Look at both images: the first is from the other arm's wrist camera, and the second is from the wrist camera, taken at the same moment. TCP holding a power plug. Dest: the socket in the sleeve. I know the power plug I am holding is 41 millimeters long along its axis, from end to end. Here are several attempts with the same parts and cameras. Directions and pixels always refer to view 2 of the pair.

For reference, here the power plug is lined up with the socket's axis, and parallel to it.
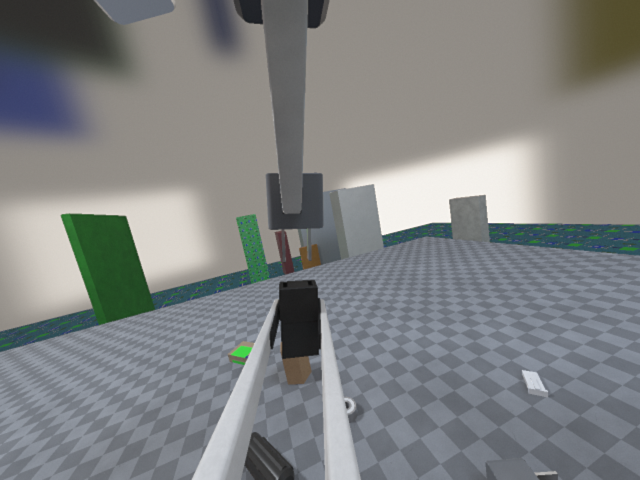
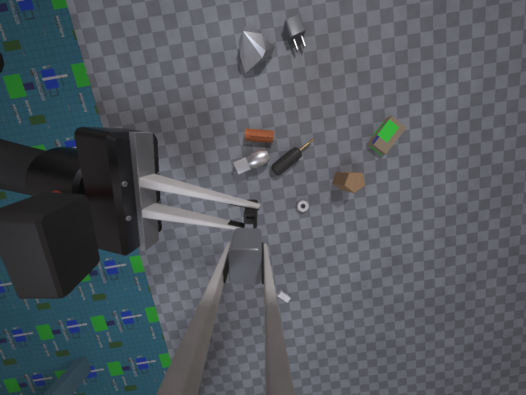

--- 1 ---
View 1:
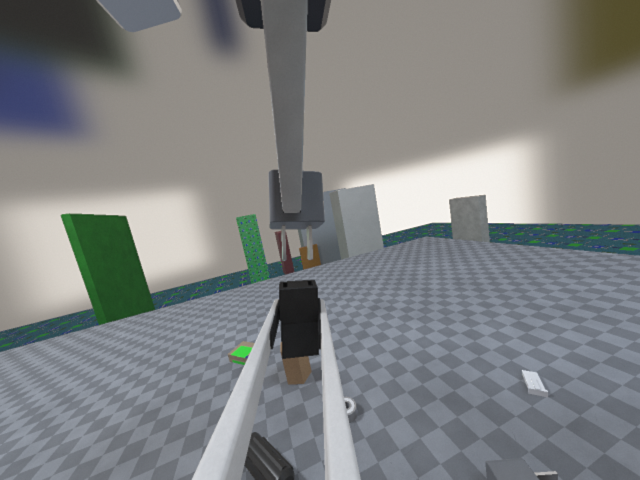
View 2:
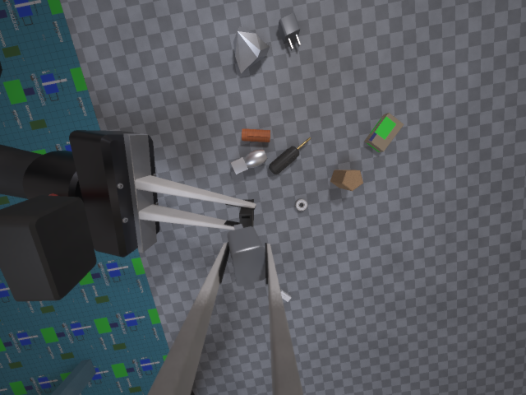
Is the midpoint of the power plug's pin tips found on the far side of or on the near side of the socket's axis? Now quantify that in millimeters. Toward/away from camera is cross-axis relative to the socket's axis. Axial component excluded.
far side, 1 mm
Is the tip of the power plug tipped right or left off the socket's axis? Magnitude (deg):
left, 15.9 degrees
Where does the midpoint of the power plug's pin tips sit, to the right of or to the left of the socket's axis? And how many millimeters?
left, 5 mm
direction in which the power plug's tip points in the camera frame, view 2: [-0.27, -0.31, 0.91]
